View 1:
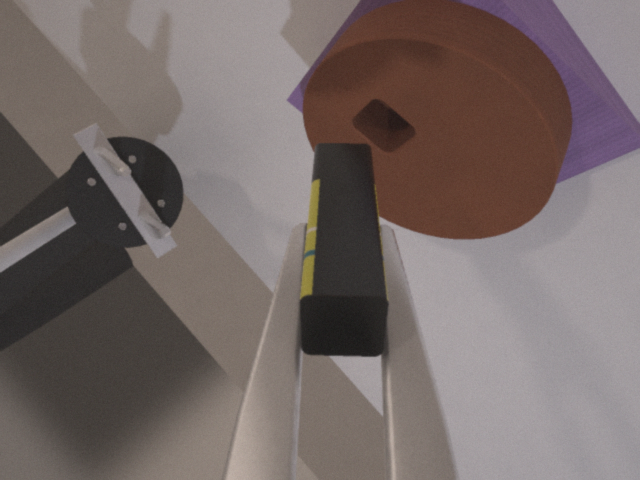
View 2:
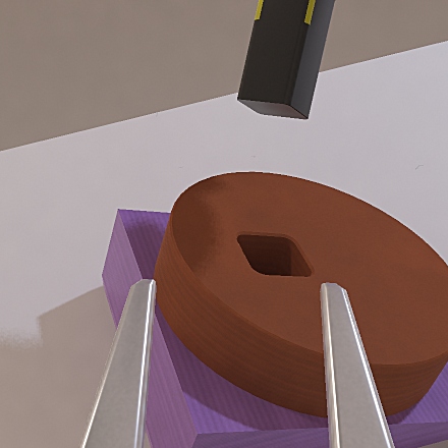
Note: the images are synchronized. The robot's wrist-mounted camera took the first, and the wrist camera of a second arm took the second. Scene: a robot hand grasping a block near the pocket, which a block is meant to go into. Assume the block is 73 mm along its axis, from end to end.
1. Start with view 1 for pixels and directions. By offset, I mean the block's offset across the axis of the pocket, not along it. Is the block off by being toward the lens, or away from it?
Toward the lens, 20 mm.
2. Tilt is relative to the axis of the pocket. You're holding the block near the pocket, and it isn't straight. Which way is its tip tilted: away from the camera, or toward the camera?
away
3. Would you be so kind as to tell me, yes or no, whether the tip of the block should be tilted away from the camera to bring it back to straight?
No
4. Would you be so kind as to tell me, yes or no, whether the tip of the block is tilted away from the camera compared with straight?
Yes
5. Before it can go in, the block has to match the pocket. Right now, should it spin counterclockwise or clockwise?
clockwise
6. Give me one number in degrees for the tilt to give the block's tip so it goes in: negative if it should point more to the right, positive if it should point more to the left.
-15°
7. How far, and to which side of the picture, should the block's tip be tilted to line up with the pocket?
15° to the right
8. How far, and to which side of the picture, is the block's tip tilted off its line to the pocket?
15° to the left
